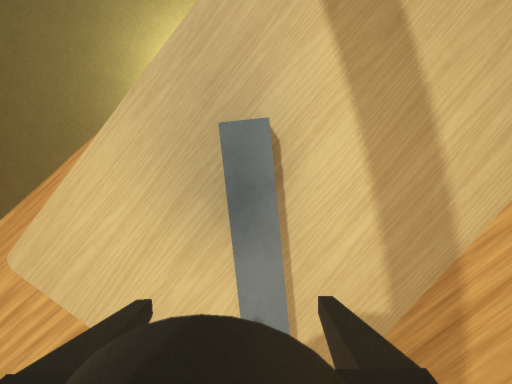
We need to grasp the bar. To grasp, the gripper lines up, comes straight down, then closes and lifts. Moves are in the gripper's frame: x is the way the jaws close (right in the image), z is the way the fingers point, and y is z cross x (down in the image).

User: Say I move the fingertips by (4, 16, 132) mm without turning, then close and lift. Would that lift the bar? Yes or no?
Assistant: Yes
